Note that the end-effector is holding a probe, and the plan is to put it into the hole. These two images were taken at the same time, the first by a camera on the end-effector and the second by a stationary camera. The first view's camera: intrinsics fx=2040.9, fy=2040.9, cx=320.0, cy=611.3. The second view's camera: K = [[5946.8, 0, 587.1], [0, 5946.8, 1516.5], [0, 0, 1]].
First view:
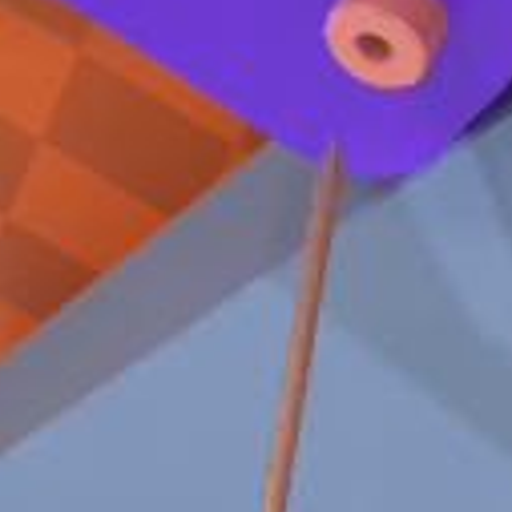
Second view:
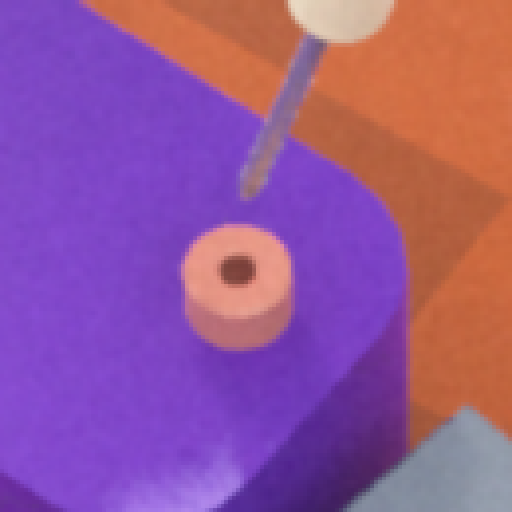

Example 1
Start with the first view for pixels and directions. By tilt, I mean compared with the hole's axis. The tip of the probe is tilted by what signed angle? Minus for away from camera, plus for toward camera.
+7°
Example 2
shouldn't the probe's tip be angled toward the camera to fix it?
no
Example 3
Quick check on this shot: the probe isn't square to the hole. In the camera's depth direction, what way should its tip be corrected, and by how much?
Away from the camera, 7°
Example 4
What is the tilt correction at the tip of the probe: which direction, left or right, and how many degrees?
Right, 17°
